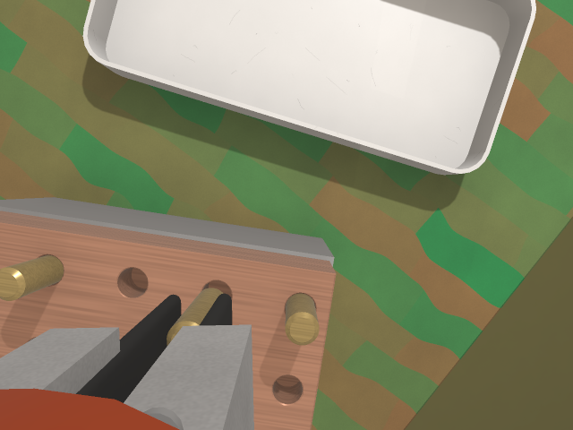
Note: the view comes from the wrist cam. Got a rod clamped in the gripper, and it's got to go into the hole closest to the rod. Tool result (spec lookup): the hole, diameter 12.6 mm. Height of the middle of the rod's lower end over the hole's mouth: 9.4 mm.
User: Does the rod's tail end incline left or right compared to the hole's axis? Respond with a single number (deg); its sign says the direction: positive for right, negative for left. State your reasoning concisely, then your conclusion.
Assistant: Tip at (212, 302)
20 mm back along its center line: (201, 318)
If it were straight, that would be at (201, 317)
The difference has a component of 0.2 px left
At about 2.91 px/mm, that's 0.2 / 2.91 = 0.1 mm
Its tail end leans asin(0.1 / 20) = 0° that way
Final answer: 0

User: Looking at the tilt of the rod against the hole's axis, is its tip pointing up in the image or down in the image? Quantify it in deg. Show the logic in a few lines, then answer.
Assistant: Tip at (212, 302)
20 mm back along its center line: (201, 318)
If it were straight, that would be at (201, 317)
The difference has a component of 0.6 px down in the image
At about 2.87 px/mm, that's 0.6 / 2.87 = 0.2 mm
Its tail end leans asin(0.2 / 20) = 1° that way, so its tip points up in the image
Final answer: 1° up

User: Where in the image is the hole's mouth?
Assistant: (216, 295)

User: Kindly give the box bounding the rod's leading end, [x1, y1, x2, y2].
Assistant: [201, 291, 223, 313]

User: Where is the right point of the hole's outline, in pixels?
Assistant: (231, 295)

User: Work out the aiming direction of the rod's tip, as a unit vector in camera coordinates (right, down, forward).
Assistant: [0.01, -0.08, 1.00]

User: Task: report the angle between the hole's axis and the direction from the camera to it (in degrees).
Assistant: 17

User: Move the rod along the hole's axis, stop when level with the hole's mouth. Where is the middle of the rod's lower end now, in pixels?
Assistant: (216, 295)

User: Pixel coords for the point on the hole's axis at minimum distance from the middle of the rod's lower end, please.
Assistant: (212, 302)

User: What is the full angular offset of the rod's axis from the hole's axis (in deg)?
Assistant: 1
